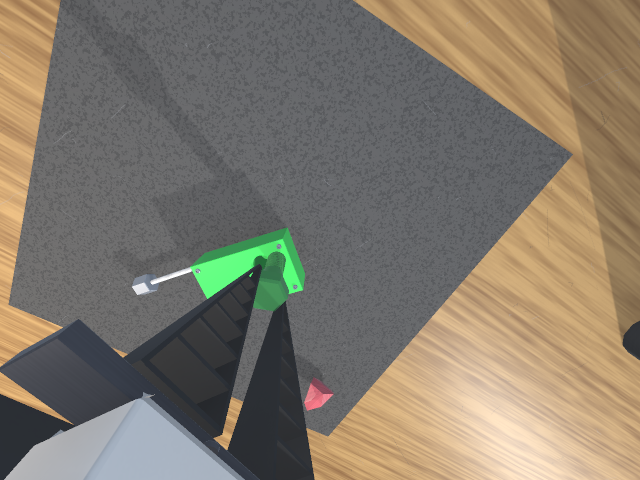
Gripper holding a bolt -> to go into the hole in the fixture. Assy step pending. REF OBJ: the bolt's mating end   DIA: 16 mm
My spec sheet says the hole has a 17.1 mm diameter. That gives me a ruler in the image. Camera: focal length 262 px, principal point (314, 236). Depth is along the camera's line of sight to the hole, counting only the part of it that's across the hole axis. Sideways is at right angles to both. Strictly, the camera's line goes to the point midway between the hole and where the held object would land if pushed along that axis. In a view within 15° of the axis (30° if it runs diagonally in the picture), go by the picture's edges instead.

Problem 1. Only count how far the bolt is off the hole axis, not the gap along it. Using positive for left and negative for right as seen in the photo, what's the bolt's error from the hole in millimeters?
-9.7 mm
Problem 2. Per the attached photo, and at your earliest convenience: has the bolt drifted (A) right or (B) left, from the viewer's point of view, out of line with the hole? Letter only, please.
A
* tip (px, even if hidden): (276, 259)
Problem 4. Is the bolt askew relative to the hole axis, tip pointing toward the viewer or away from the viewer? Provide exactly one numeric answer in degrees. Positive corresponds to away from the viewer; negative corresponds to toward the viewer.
-1.5
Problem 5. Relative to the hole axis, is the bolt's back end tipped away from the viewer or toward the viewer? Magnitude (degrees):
1.5 degrees away
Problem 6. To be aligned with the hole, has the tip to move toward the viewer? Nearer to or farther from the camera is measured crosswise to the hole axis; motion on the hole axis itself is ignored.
no
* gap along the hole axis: 3.8 mm
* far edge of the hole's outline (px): (258, 272)
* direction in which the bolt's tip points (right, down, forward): [0.00, -0.38, 0.93]
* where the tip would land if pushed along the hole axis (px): (277, 257)
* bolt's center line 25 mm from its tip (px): (272, 274)
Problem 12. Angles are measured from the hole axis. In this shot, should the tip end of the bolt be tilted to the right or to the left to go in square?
It should be tilted to the right.
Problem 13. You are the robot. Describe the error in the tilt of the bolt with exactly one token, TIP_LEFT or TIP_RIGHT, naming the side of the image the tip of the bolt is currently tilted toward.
TIP_LEFT
